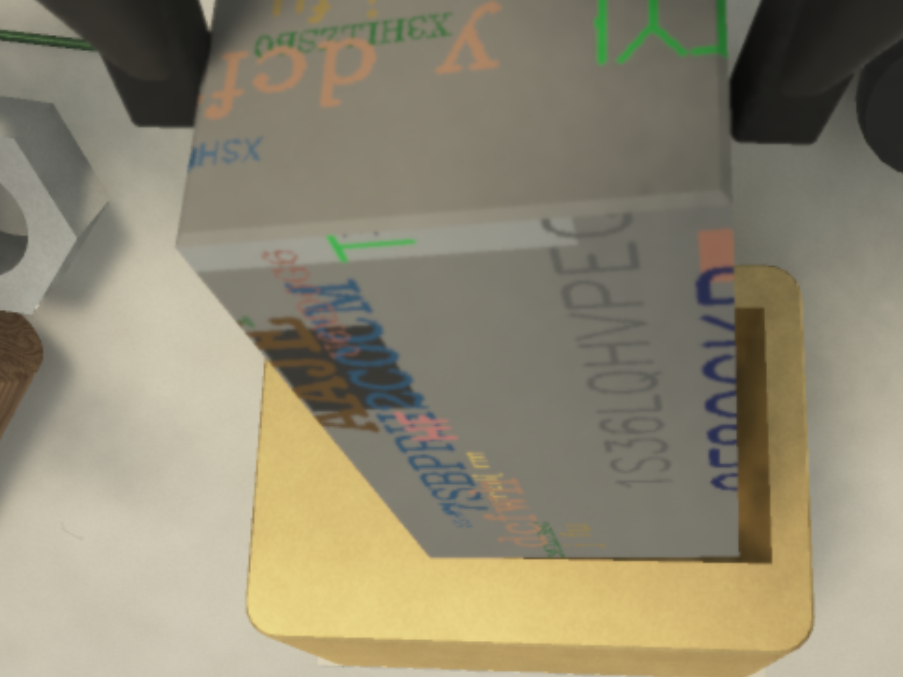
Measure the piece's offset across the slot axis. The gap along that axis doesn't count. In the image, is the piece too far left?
Yes
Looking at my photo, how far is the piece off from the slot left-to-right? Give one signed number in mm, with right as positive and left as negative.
-8.3 mm
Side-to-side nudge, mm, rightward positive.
8.3 mm
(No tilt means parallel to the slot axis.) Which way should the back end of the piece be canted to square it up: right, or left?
It should be canted right.
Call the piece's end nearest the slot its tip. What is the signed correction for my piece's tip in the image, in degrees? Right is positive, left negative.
-6°
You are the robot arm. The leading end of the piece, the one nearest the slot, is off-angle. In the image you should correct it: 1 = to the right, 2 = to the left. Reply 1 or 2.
2
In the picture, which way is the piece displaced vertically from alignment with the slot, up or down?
Down
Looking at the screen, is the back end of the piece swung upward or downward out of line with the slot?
upward
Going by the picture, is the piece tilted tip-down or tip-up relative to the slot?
tip-down
